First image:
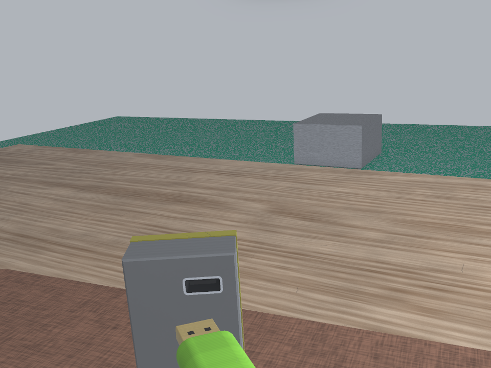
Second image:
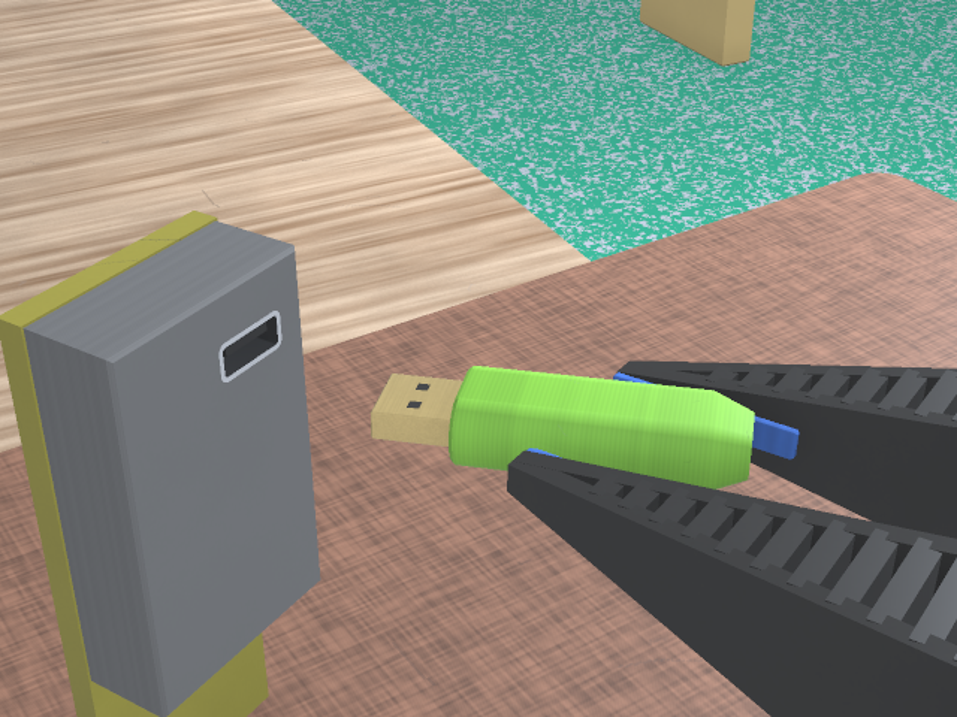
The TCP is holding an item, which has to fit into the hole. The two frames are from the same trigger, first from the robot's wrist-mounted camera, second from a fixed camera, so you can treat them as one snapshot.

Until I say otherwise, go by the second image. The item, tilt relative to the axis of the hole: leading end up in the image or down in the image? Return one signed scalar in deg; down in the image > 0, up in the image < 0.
13
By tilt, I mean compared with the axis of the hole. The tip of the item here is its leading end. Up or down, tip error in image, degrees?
Down 13°
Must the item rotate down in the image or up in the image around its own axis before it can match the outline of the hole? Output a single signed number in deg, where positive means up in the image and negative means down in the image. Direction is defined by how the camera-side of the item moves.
-3
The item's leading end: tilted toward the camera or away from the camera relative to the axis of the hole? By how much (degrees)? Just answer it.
Toward, 16°
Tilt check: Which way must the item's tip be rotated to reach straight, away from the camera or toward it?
The tip must be rotated 16° away from the camera.
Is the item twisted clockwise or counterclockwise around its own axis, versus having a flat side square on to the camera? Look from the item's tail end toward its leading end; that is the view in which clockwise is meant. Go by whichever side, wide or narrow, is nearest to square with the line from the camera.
Counterclockwise
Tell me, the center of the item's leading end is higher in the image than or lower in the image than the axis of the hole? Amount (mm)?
Lower, 1.7 mm
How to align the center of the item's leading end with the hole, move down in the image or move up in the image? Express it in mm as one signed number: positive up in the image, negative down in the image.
1.7
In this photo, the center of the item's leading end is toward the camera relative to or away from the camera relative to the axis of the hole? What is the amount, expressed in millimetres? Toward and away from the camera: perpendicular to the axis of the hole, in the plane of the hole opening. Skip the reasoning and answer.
0.0 mm
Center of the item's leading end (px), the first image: (194, 328)
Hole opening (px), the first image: (202, 285)
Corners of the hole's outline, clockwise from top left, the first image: (184, 280), (219, 278), (220, 290), (186, 293)
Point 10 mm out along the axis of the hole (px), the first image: (200, 299)
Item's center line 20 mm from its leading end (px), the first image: (214, 364)
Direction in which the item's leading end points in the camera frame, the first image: [-0.38, -0.23, 0.90]
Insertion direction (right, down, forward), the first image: [-0.02, -0.27, 0.96]
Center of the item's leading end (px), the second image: (381, 405)
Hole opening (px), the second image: (251, 346)
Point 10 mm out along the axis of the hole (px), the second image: (301, 364)
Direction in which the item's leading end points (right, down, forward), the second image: [-0.98, -0.10, 0.18]
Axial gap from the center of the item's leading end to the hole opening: 25.6 mm
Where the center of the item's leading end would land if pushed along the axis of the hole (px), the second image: (247, 356)
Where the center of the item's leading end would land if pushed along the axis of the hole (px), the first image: (200, 289)
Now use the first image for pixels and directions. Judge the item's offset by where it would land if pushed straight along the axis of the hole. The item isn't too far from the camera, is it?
Yes, it is.
